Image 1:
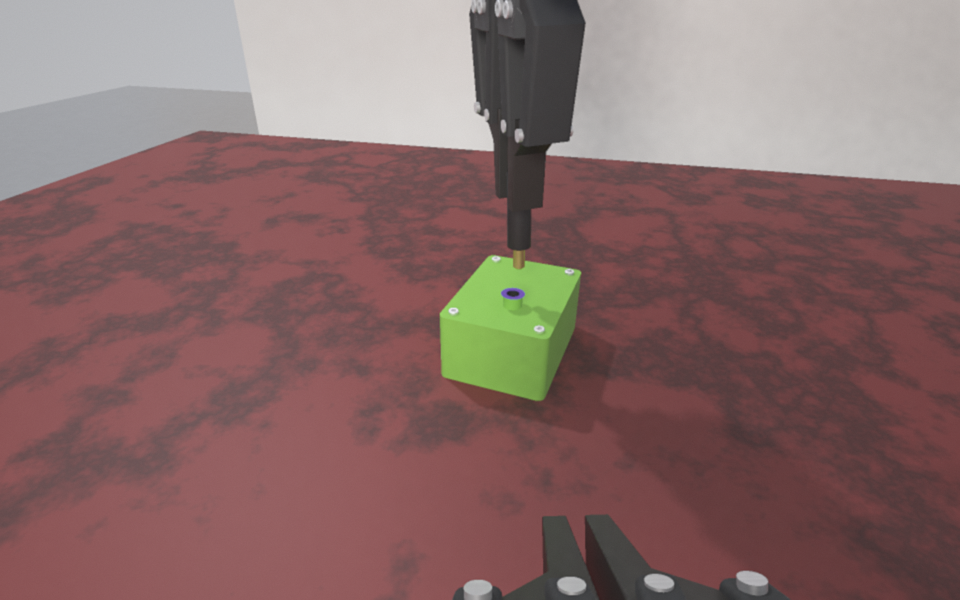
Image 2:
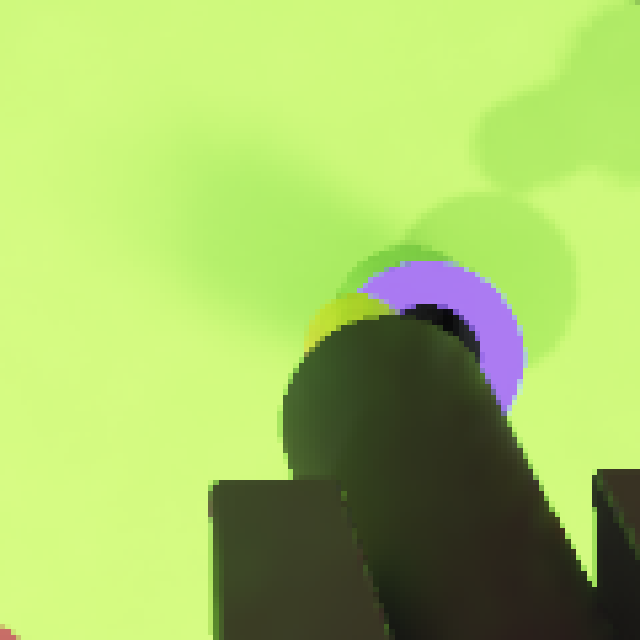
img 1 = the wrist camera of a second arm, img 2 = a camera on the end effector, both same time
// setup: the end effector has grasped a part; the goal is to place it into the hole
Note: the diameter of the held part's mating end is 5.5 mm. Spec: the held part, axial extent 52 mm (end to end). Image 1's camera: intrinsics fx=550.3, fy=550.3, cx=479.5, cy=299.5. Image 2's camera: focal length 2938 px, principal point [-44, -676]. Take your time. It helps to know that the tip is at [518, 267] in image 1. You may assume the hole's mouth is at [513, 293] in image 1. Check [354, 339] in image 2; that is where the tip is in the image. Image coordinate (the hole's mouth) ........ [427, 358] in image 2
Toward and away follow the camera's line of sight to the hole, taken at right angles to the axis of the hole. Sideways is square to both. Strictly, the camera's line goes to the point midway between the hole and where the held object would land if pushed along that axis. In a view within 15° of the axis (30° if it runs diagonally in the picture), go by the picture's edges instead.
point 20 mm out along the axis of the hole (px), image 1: [514, 253]
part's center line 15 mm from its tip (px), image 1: [519, 237]
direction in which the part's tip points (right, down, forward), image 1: [0.03, 0.86, 0.51]
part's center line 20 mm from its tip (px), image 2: [420, 501]
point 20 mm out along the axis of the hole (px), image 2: [498, 494]
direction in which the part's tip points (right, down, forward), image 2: [-0.01, -0.03, 1.00]
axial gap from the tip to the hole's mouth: 10 mm
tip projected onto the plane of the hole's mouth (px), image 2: [327, 281]
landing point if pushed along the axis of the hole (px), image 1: [517, 286]
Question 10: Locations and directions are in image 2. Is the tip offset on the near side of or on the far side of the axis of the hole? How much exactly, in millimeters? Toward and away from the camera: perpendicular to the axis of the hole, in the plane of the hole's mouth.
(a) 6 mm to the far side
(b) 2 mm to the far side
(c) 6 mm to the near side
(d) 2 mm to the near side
c
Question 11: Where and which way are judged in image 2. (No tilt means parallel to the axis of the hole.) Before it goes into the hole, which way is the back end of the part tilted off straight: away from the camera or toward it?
The back end is tilted 2° away from the camera.
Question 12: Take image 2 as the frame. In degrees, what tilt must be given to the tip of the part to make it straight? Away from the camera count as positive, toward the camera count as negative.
+2°
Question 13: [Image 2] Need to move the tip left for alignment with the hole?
no
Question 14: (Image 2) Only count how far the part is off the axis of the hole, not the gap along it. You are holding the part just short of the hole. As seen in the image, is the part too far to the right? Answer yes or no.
No
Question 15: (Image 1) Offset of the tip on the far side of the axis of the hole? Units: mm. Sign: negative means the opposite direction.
+7
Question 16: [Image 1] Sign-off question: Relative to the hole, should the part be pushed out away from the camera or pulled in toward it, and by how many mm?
In toward the camera, 7 mm
